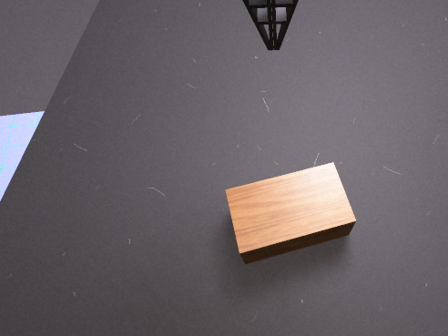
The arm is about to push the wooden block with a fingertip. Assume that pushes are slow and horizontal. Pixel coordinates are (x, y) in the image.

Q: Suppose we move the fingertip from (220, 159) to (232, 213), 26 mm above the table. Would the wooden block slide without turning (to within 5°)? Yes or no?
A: No
